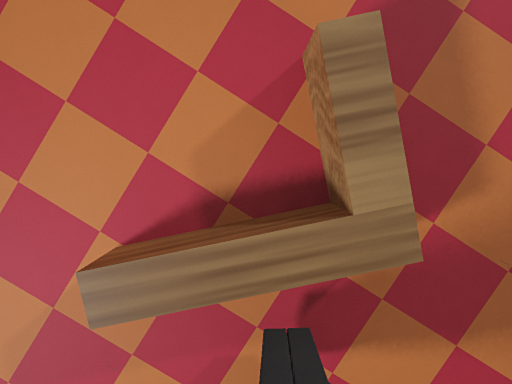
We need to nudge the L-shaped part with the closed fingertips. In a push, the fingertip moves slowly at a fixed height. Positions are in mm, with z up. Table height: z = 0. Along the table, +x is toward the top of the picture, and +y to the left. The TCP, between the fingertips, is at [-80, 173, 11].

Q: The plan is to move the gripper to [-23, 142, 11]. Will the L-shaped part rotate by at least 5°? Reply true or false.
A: true

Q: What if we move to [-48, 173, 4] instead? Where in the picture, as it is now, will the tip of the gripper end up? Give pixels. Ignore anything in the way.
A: [285, 254]

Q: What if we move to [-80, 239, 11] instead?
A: [89, 354]

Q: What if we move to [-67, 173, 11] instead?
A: [286, 315]
